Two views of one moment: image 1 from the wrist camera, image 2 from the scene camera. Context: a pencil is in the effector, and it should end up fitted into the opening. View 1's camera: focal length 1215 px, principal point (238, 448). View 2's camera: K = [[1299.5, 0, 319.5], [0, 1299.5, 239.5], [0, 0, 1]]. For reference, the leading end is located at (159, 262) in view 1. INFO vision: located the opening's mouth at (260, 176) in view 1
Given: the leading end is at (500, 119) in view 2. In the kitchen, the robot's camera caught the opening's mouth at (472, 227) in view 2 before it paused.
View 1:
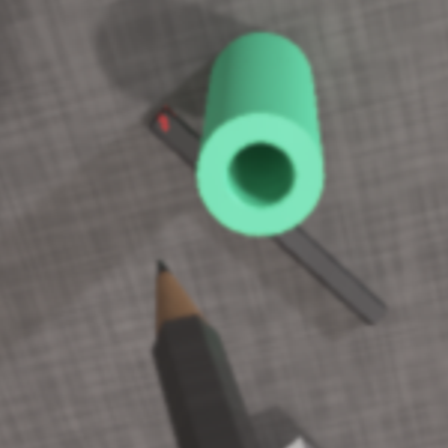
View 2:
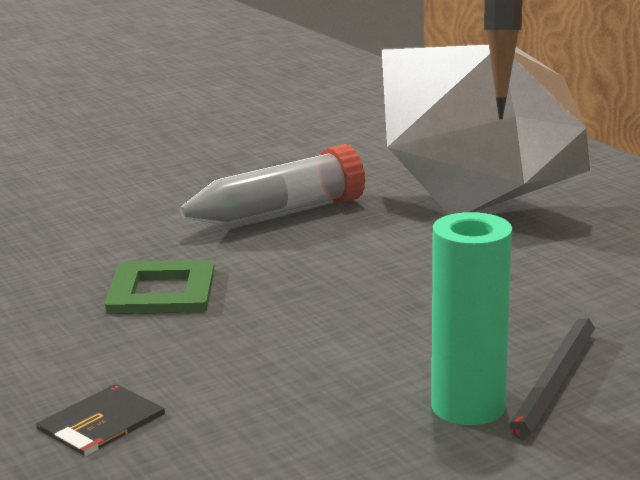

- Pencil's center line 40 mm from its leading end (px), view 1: (205, 405)
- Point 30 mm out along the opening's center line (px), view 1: (259, 237)
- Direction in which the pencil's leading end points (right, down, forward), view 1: [-0.20, -0.59, 0.78]
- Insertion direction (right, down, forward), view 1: [0.02, -0.53, 0.85]
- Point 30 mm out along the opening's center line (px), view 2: (474, 131)
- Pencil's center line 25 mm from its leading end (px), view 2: (502, 26)
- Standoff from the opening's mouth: 38.4 mm
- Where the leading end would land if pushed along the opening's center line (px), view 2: (496, 247)
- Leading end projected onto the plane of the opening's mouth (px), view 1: (174, 179)
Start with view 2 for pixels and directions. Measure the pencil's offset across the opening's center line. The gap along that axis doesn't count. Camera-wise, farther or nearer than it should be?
Nearer
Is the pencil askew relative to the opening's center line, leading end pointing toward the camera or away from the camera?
Toward
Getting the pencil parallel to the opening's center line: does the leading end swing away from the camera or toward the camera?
Away
